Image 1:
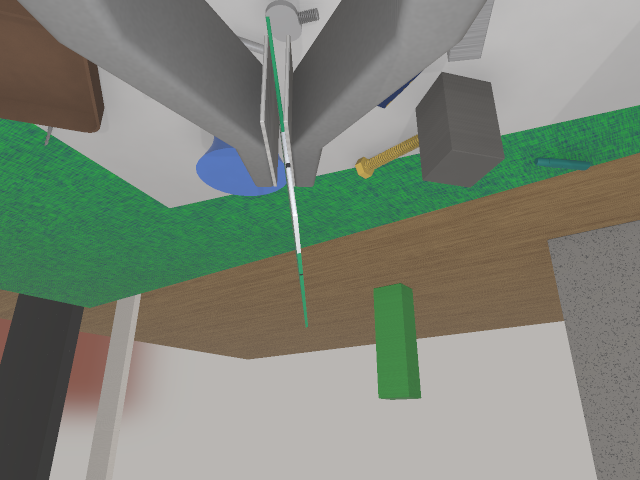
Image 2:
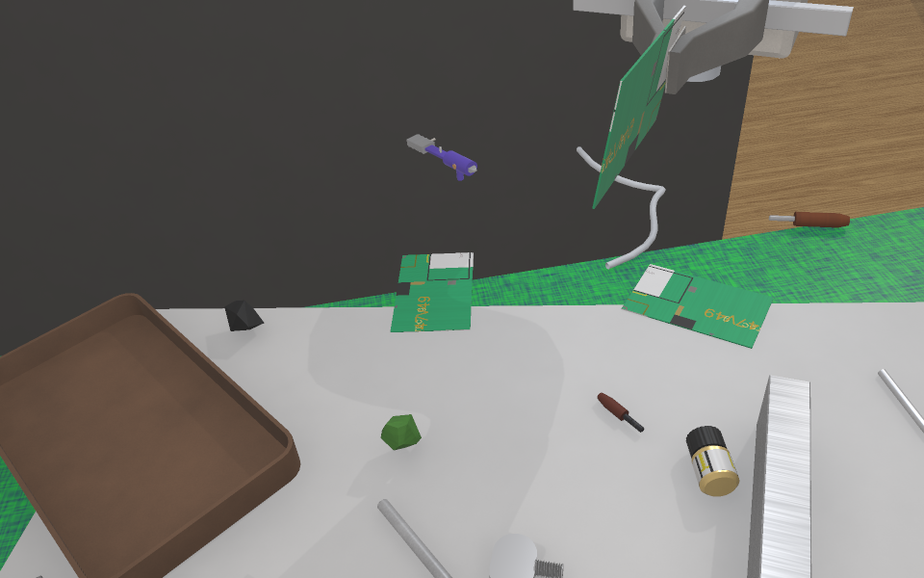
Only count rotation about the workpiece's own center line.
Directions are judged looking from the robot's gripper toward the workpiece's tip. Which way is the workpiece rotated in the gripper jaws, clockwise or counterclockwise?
Counterclockwise
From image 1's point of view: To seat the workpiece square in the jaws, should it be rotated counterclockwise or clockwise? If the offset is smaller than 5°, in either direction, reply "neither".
Clockwise
